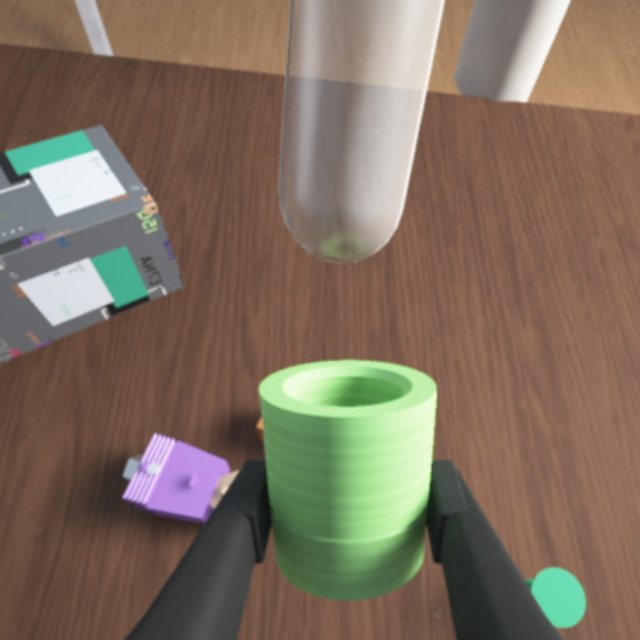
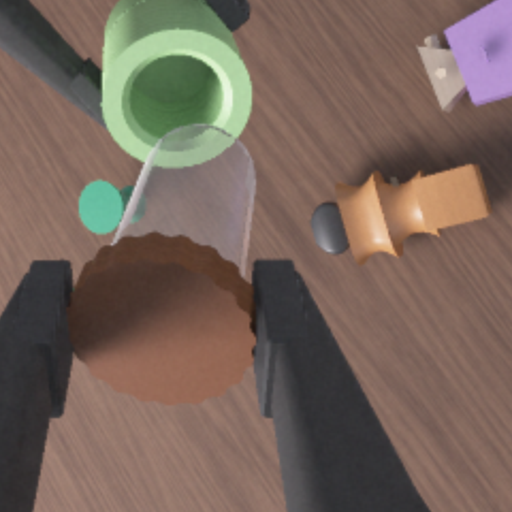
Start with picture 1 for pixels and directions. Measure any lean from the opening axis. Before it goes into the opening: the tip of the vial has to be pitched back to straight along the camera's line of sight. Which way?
Toward the lens
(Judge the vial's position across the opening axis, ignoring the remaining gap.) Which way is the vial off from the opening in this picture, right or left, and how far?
Left, 2.7 mm
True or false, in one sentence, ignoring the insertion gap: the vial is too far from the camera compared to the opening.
True, it is too far from the camera.
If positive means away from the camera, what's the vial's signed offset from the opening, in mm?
+3.7 mm
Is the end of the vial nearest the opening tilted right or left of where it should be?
left
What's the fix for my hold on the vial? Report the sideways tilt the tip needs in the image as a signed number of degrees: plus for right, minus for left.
8.9°
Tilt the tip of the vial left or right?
Right
